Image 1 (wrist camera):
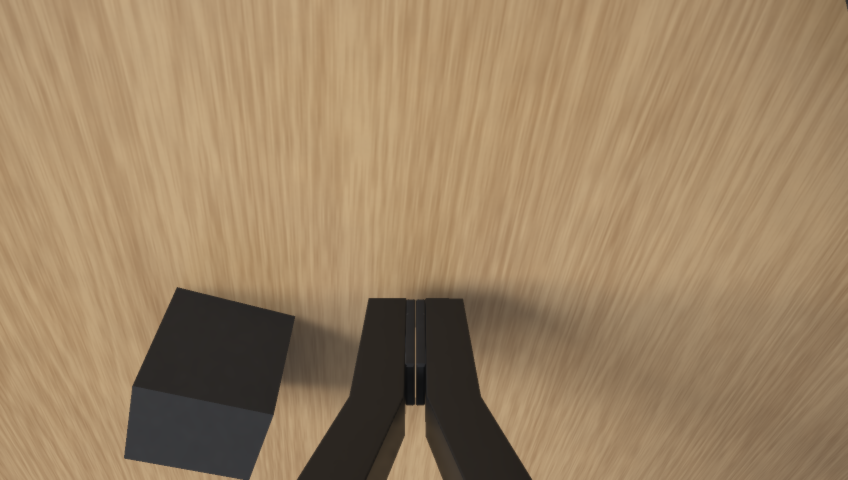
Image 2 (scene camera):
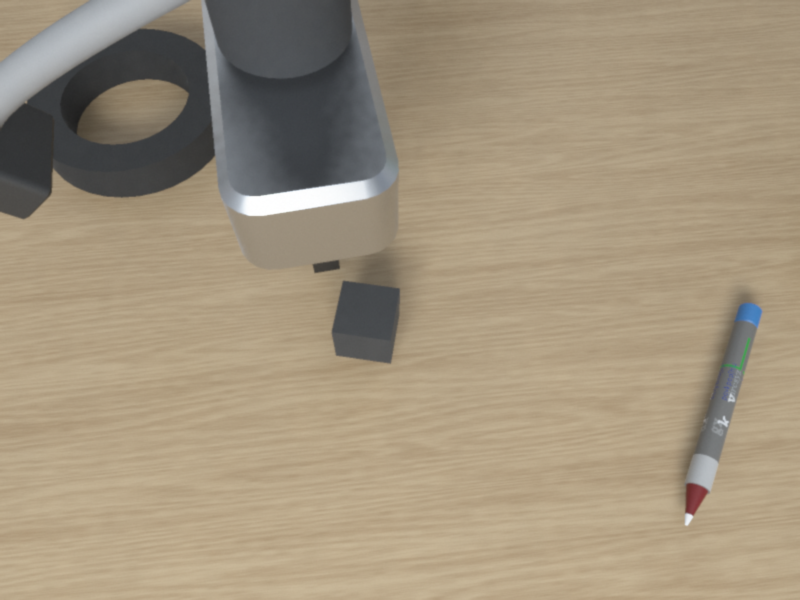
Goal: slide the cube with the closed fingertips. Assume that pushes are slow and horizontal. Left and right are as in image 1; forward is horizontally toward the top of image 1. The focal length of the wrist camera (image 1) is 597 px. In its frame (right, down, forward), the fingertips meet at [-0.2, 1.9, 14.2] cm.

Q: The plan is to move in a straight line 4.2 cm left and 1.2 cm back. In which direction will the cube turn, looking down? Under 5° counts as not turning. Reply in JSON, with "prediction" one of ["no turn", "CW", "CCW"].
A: {"prediction": "CCW"}

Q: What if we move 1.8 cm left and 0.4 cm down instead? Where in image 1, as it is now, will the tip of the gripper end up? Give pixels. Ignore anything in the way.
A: [339, 307]
